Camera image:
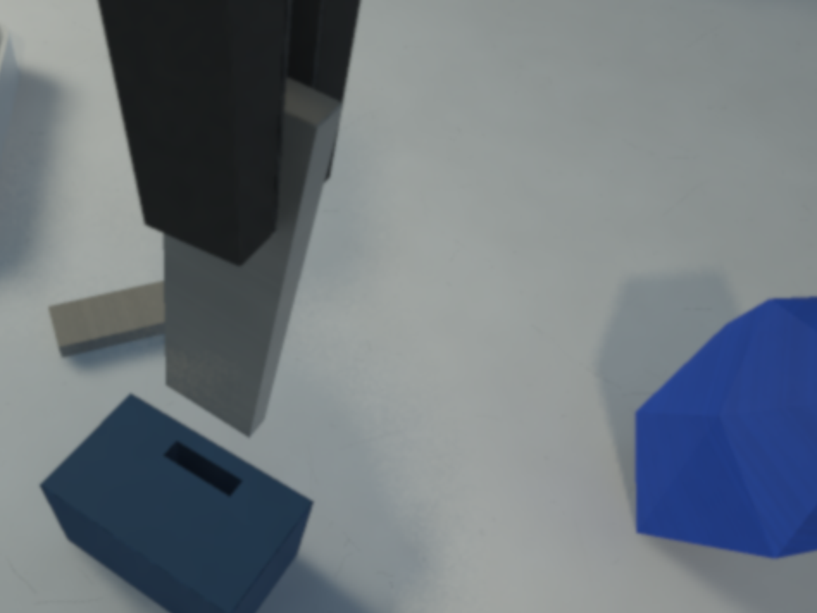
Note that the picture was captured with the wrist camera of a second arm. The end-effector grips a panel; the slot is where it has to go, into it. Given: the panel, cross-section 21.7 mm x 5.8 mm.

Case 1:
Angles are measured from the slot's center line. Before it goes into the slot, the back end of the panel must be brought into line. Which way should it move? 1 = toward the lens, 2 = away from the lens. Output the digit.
2

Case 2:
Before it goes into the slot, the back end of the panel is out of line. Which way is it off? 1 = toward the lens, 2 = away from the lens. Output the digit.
1

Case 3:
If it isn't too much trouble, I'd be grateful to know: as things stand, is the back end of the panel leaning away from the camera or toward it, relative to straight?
Toward

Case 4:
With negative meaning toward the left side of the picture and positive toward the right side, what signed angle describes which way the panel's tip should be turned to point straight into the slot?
+4°

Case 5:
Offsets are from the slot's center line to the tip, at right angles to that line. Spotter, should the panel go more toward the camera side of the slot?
No

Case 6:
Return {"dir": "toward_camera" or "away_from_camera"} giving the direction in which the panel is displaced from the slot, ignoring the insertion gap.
{"dir": "toward_camera"}

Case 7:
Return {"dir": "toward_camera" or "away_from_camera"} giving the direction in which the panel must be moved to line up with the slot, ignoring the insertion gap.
{"dir": "away_from_camera"}

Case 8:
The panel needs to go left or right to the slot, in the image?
Left

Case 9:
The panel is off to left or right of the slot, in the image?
Right
